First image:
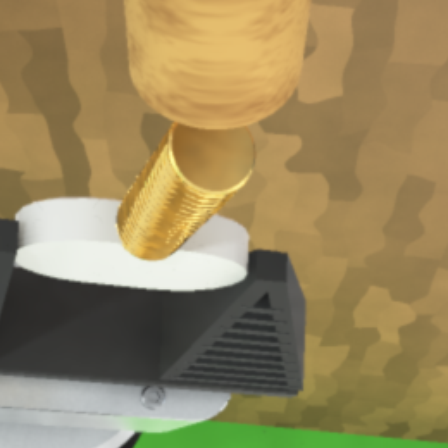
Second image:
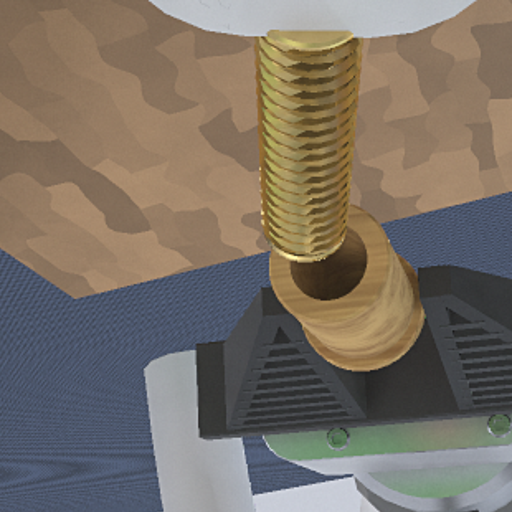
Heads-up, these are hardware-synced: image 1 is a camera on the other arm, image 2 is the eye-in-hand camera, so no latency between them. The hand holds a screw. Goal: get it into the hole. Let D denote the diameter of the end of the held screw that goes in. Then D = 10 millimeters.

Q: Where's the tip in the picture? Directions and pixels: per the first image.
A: [213, 149]
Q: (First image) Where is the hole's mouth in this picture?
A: [215, 64]
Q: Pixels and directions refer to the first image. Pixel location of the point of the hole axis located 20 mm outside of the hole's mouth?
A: [211, 195]
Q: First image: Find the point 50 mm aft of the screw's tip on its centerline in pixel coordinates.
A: [120, 261]
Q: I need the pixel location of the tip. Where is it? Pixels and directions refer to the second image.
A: [304, 229]
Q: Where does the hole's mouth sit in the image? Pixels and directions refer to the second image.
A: [328, 261]
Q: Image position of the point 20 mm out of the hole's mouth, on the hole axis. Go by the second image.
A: [286, 205]
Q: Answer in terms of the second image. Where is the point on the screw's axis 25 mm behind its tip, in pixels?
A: [308, 53]
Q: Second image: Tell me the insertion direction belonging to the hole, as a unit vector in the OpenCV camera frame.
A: [0.23, 0.09, 0.97]
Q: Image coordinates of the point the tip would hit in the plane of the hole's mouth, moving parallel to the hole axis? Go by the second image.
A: [328, 261]
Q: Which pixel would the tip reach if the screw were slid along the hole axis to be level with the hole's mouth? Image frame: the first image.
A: [215, 64]
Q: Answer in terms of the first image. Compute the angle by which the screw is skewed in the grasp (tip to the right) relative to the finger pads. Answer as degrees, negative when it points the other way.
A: 0
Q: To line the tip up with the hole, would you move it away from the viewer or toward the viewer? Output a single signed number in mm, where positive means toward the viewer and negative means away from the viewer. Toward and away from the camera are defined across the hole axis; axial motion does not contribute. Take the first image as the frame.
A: 0.0
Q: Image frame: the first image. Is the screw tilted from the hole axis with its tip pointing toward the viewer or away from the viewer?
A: toward
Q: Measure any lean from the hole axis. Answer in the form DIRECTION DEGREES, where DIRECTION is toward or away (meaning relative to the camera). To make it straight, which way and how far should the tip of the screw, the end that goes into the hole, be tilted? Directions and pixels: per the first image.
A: away 19
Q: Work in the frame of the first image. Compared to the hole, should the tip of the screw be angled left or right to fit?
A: Left.
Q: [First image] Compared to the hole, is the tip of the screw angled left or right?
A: Right.
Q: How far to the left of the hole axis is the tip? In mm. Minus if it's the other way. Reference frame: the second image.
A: 0.0
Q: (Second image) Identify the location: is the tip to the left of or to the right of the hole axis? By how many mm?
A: 0.0 mm
